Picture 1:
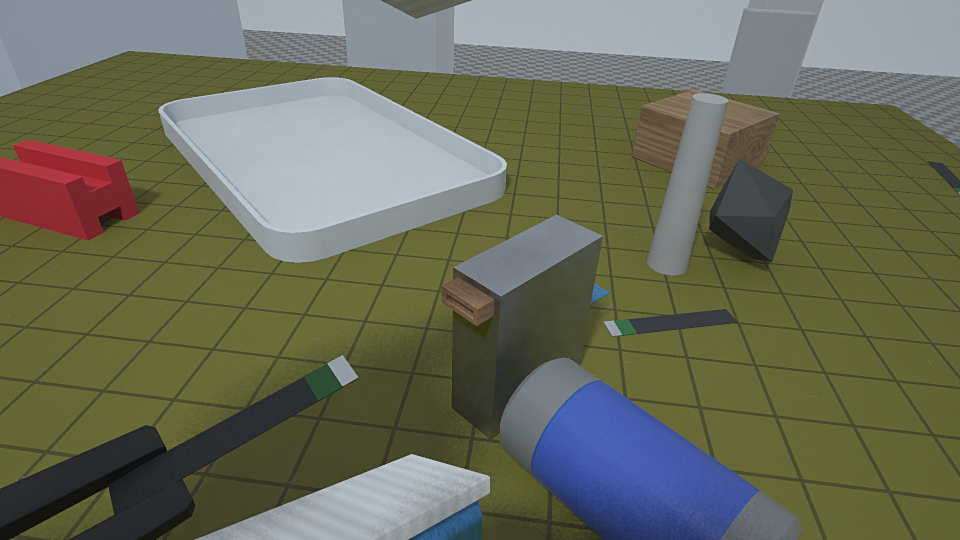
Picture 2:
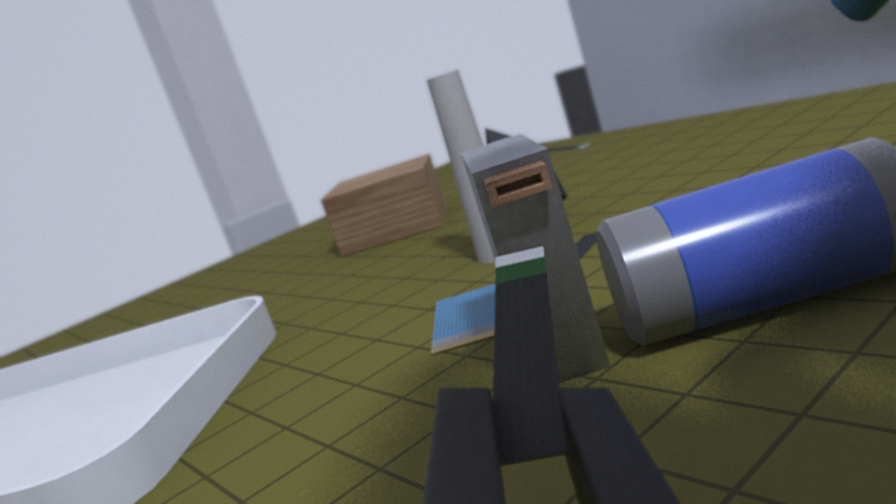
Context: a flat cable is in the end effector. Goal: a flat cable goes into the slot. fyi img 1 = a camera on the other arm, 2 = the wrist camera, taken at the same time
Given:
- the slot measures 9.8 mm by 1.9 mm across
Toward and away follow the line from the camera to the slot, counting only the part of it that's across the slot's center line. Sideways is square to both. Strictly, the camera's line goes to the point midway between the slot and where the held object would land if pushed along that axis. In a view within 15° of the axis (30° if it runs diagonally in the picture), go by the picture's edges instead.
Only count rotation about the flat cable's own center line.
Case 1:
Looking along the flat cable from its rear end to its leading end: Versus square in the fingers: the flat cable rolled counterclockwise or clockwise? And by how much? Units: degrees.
counterclockwise, 17°
